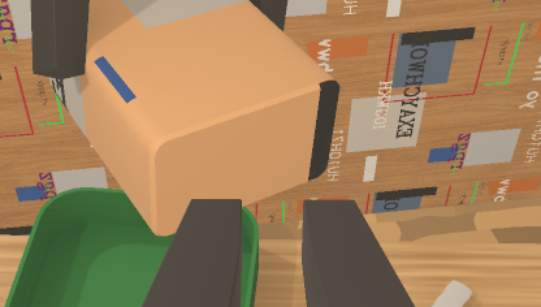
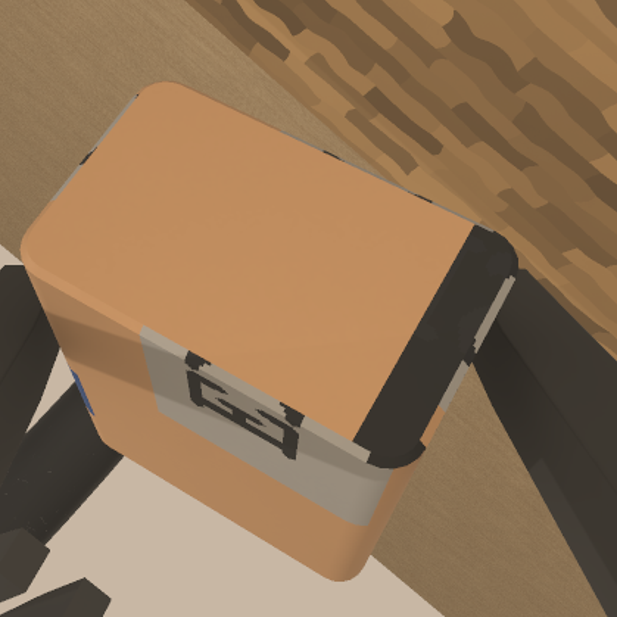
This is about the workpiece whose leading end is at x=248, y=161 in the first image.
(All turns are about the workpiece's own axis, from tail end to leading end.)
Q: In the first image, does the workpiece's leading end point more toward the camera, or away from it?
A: Toward

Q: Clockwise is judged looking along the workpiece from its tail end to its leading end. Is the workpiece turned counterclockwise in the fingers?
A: No

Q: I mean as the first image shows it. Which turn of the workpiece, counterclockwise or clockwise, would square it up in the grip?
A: Clockwise

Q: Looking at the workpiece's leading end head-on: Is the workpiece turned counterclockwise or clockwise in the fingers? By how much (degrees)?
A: 31 degrees counterclockwise
